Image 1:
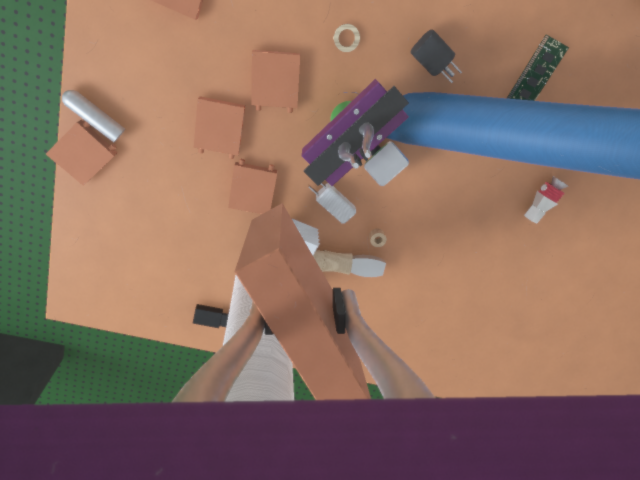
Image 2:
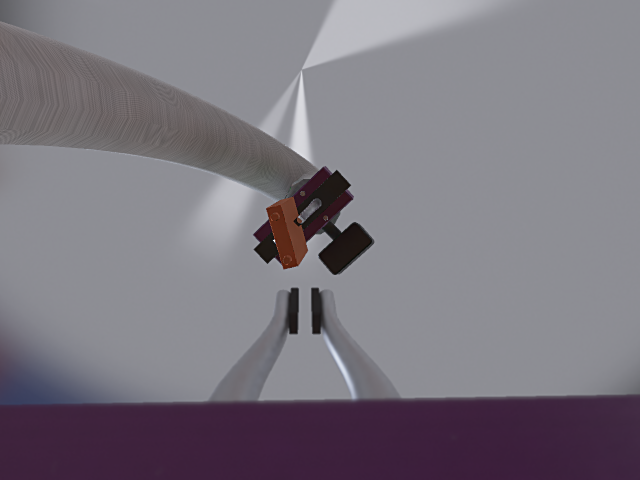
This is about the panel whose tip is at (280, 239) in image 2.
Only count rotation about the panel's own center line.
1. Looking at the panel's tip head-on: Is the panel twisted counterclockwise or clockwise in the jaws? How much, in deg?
29° clockwise

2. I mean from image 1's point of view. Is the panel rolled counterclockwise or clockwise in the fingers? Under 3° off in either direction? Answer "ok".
Counterclockwise

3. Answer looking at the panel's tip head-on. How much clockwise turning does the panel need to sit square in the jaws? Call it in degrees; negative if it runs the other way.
-29

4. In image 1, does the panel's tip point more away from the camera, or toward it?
Away
